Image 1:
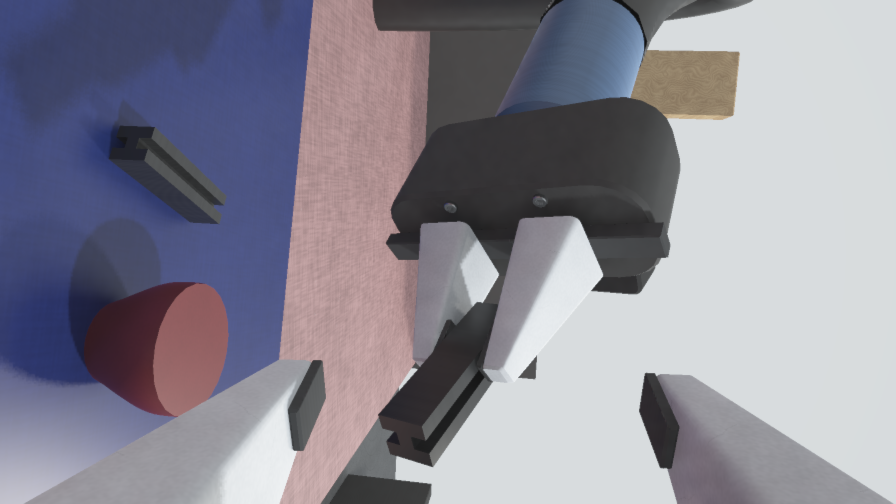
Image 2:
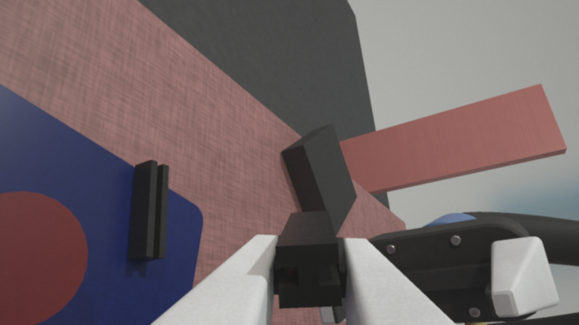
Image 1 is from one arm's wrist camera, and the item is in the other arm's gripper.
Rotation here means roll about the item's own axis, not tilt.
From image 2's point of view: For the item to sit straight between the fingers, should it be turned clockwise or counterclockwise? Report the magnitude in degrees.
clockwise, 5.3°
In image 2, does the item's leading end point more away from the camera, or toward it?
away
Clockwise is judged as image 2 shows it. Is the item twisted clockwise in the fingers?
no
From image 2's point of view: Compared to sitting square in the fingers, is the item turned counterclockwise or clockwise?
counterclockwise
